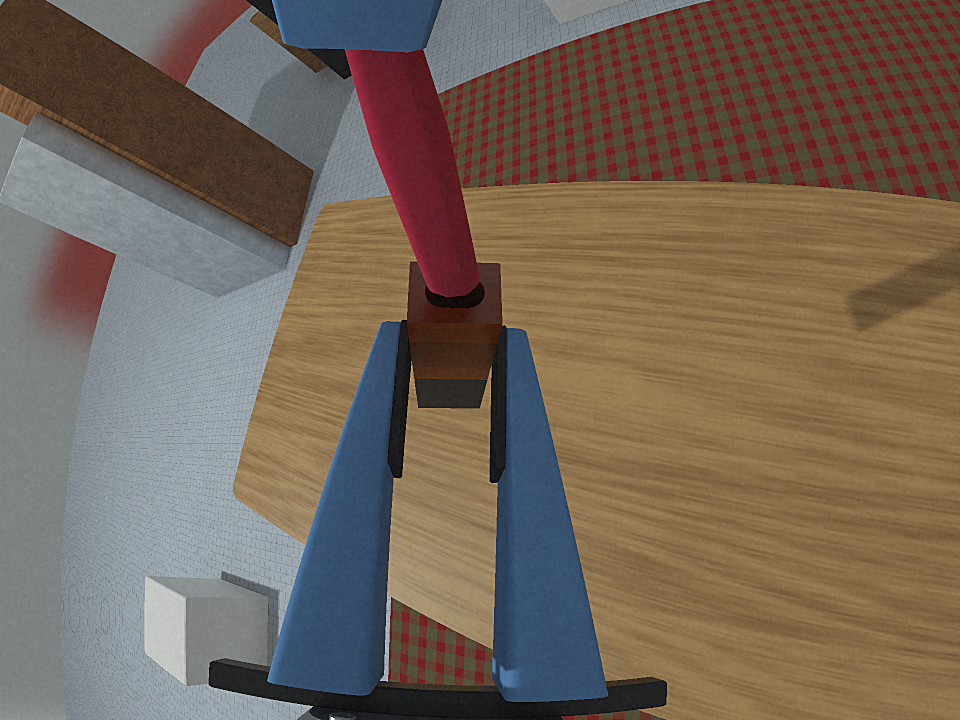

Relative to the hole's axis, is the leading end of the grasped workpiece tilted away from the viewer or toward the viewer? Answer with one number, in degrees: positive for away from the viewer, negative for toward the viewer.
+1

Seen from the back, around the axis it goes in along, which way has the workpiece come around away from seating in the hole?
Counterclockwise
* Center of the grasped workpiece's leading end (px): (455,288)
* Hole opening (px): (454,291)
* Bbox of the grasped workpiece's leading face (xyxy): [440, 280, 471, 296]
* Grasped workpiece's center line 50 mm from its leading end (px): (403,116)
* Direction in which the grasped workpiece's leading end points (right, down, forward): [0.10, 0.35, 0.93]

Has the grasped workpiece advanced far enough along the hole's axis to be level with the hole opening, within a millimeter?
Yes
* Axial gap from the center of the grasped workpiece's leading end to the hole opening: 0.7 mm
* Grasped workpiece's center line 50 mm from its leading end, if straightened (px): (468,110)
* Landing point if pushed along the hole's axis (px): (455,290)
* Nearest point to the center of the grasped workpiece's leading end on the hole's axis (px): (455,289)
